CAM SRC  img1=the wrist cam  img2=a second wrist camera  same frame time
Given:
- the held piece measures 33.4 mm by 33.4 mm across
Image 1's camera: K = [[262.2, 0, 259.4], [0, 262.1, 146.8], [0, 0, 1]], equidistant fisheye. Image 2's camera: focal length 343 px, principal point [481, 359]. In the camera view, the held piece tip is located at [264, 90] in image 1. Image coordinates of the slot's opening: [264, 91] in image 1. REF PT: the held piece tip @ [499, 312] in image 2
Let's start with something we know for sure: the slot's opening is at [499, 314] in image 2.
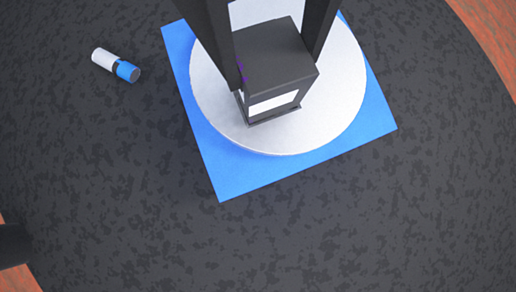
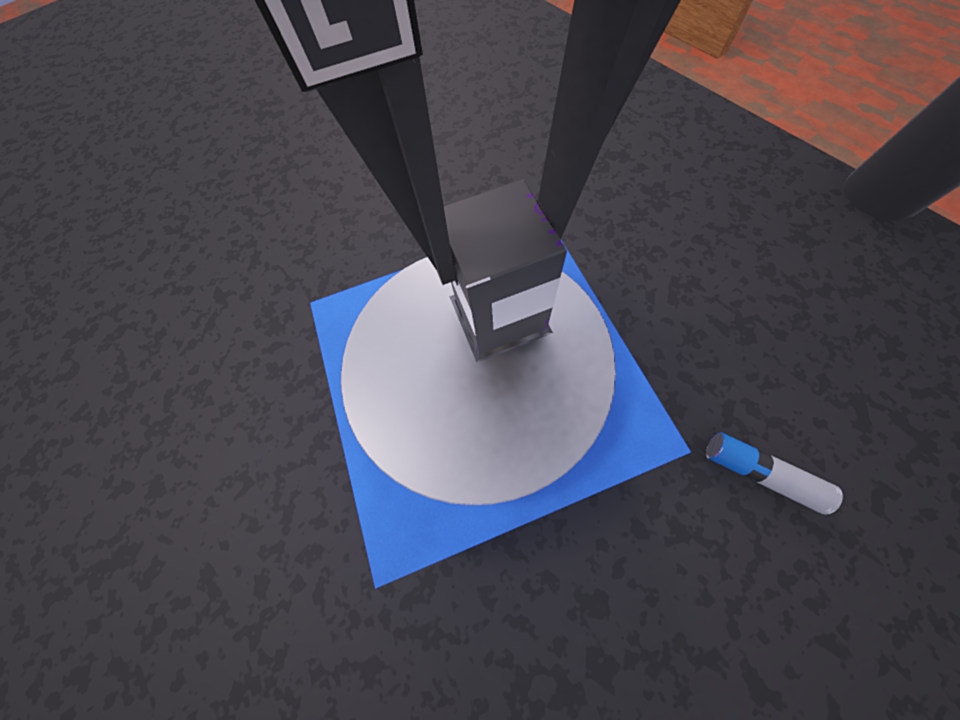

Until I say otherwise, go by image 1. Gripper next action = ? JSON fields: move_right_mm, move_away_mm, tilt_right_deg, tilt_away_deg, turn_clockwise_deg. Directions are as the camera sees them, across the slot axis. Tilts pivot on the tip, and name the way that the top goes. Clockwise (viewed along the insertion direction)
{"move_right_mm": 0.0, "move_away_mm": 0.0, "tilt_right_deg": 0, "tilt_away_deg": 0, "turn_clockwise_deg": 0}
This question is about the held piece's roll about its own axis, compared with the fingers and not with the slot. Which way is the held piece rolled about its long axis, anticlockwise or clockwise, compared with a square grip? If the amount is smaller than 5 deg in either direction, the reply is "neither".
neither
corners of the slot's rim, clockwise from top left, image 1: [230, 77], [278, 61], [298, 106], [248, 125]
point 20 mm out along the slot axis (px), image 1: [266, 80]
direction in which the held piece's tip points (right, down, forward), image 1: [-0.04, 0.11, 0.99]
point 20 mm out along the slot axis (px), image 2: [498, 290]
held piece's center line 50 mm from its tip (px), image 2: [497, 238]
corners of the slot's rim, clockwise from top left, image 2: [453, 297], [518, 274], [548, 331], [478, 358]
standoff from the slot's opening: 0.0018 m
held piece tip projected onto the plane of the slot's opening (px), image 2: [499, 314]
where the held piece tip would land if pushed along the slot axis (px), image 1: [264, 91]
